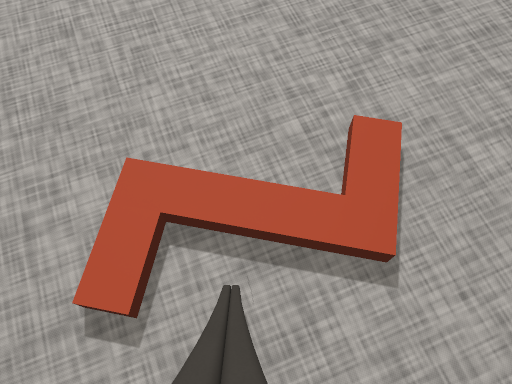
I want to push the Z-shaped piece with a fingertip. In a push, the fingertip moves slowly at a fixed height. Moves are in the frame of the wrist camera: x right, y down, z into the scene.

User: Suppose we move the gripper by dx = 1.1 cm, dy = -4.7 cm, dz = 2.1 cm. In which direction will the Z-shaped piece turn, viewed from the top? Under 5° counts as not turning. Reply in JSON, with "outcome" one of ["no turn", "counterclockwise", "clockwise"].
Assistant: {"outcome": "no turn"}

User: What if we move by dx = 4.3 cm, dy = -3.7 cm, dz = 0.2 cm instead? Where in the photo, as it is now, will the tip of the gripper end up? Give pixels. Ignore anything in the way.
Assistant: [331, 213]

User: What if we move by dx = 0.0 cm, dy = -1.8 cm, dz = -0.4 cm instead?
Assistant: [231, 260]

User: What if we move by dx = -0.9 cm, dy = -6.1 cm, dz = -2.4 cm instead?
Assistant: [203, 152]
